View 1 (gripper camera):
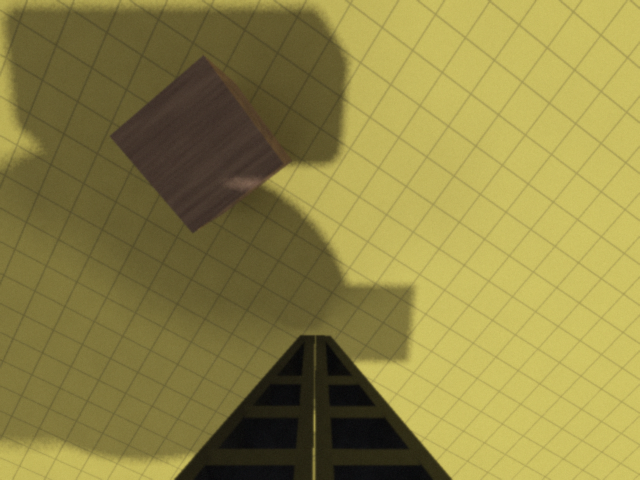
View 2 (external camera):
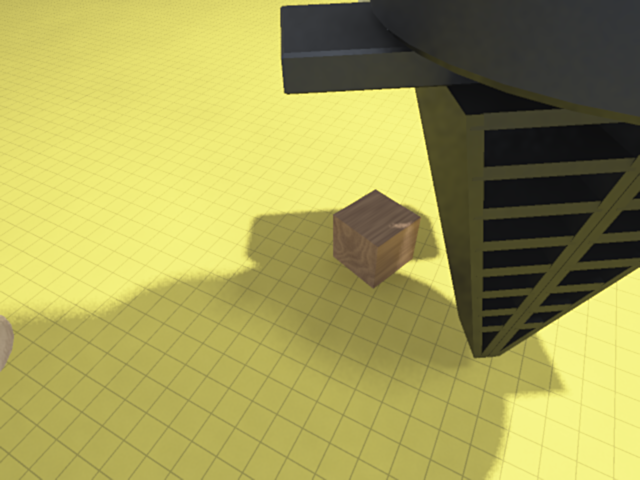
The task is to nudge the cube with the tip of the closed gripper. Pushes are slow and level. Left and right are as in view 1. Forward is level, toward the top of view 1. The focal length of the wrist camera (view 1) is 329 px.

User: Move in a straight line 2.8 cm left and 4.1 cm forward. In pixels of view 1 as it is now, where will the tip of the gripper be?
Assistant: [197, 213]

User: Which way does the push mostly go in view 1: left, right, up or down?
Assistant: up

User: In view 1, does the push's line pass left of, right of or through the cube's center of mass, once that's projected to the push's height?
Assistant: Left of it

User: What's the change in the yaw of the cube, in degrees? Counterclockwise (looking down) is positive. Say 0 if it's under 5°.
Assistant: -31
